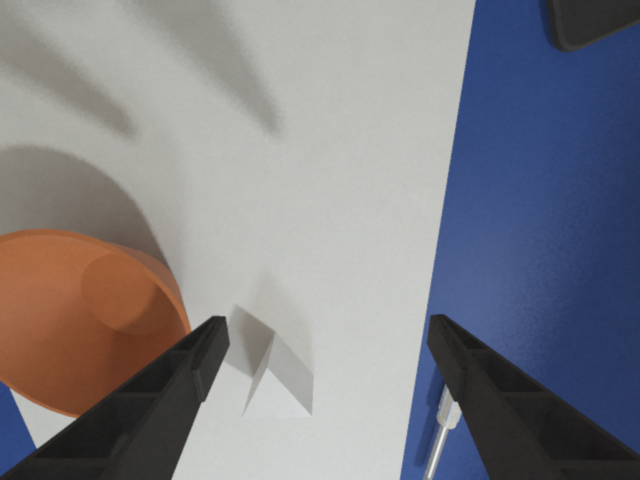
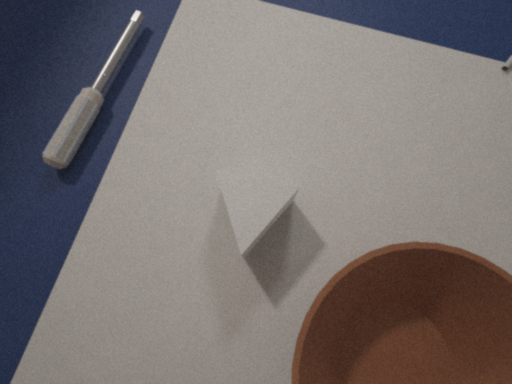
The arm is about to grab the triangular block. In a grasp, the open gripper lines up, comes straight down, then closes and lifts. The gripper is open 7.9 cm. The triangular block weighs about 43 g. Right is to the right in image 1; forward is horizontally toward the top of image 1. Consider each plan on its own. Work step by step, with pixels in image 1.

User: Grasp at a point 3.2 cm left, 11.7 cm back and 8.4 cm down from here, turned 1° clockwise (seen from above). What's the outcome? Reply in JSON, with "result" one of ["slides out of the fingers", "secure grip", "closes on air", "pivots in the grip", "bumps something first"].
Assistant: Open fingertips: [235, 384] and [334, 386]
Their height above the table: 1.5 cm
Way in: clear.
The fingers overlap it by 2.3 cm from their tips.
Width at the pads: 4.9 cm
Once gripped, the pads press on it about 10° from head-on.
Weight: about 43 g
Center of mass: [277, 381], 1.2 cm horizontally from the middle of where it's gripped
The pads can hold that.
Answer: {"result": "secure grip"}

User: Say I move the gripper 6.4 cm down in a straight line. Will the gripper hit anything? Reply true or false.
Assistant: Path of the gripper's tip: [327, 329] to [326, 262]
Height above the table: 10.0 cm to 3.5 cm
Nothing is in the way.
Answer: false
